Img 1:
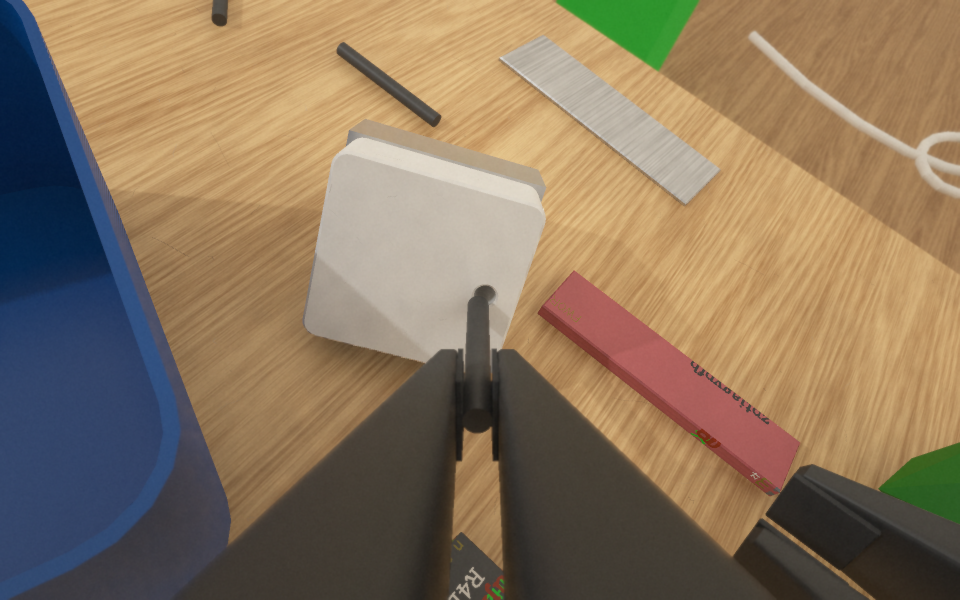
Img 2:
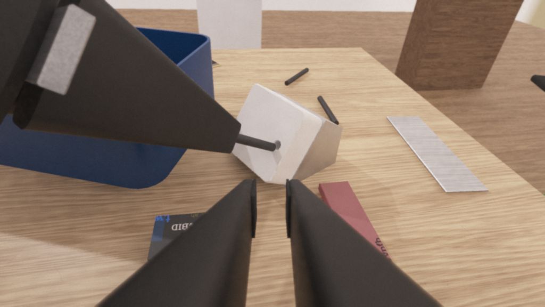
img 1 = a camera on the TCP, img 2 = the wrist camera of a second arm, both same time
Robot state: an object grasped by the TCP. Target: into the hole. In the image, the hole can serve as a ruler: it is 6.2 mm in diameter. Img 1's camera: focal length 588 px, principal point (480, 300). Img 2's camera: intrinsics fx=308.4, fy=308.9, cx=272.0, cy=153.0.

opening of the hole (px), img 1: (484, 296)
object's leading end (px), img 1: (478, 305)
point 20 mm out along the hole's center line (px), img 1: (485, 328)
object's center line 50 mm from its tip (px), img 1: (477, 408)
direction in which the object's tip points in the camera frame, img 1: [0.00, -0.41, 0.91]
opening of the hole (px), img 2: (276, 145)
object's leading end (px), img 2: (272, 147)
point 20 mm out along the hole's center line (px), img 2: (257, 139)
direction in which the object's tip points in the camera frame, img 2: [0.63, 0.15, 0.77]
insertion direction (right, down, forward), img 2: [0.63, 0.15, 0.77]
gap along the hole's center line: 1 mm
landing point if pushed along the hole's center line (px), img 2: (273, 147)
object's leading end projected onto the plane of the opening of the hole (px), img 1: (478, 303)
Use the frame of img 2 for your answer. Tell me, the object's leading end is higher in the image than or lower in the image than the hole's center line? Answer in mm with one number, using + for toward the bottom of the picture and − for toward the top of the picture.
2
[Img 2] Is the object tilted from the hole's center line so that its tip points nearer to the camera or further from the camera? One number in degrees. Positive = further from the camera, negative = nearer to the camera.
0
